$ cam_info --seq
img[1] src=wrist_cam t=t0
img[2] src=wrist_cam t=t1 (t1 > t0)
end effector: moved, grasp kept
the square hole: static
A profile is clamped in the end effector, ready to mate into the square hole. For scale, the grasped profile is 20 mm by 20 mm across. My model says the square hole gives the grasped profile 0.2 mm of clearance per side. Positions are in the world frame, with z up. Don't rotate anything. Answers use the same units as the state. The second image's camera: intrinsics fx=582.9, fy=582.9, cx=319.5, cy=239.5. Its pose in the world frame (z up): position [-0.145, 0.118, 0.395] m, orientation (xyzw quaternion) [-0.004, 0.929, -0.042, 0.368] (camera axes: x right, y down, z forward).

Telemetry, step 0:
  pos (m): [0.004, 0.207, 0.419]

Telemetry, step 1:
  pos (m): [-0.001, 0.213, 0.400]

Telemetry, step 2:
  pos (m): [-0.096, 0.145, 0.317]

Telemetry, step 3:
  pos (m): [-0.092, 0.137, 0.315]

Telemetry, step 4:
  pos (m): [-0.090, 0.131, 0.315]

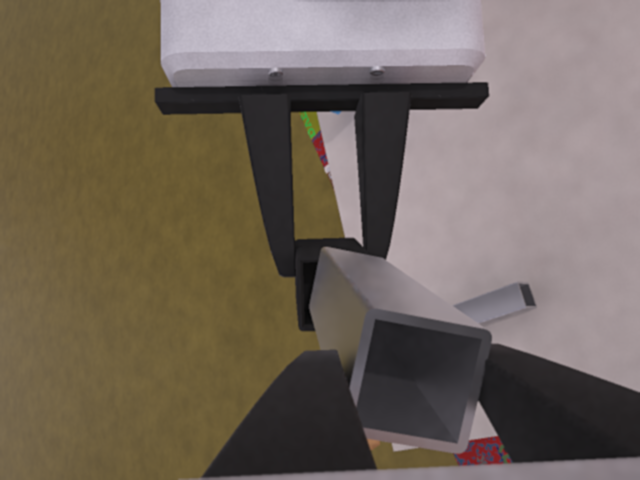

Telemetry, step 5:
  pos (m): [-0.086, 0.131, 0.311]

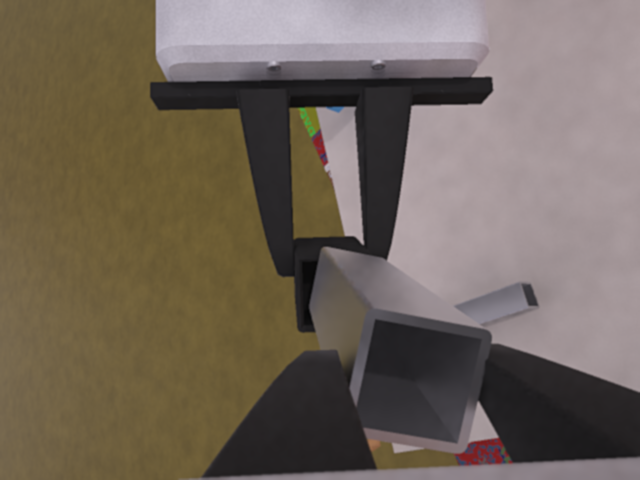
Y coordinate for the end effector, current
0.131 m
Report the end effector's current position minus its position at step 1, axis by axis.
[-0.085, -0.082, -0.089]
